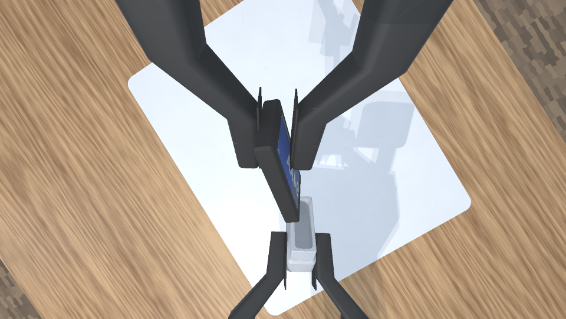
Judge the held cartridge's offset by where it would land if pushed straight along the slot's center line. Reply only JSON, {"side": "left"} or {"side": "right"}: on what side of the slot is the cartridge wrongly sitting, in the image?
{"side": "left"}
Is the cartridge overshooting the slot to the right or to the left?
left
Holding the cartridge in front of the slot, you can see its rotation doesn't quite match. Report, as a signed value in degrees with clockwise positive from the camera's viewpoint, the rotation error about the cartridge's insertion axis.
+4 degrees
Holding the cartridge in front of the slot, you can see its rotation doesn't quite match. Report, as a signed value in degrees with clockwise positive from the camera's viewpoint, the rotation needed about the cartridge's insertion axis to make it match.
-4 degrees
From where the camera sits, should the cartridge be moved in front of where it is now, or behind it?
in front
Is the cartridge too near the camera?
No
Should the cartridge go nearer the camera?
Yes
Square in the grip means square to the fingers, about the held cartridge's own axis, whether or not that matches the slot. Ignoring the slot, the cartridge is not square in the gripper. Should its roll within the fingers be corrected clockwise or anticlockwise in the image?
Anticlockwise
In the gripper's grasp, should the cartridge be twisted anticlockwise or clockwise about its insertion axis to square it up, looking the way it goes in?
Anticlockwise
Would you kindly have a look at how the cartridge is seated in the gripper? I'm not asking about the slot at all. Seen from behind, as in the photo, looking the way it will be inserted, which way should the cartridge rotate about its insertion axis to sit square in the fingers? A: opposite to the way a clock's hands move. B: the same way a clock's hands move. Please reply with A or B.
A
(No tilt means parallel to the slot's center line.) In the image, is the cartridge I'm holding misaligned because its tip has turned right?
Yes
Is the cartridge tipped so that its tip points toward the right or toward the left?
Its tip points toward the right.
